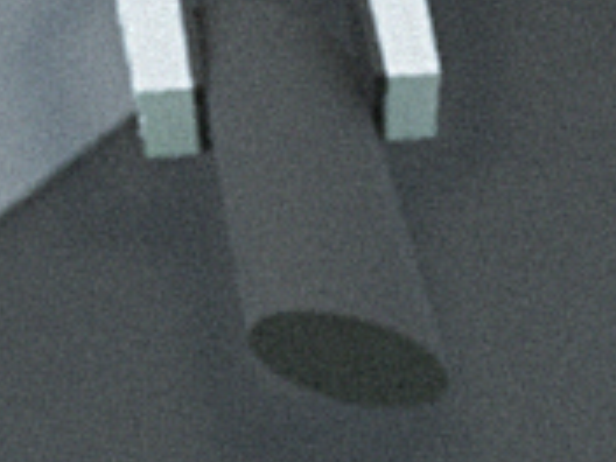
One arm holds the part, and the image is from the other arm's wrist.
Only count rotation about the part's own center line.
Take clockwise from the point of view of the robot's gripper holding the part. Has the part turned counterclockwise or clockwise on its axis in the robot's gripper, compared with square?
counterclockwise

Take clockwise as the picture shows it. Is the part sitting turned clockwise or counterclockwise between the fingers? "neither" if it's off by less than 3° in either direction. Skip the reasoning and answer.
clockwise

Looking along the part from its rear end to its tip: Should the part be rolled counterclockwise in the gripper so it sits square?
no

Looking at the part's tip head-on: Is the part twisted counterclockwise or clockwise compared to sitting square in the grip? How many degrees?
clockwise, 30.2°
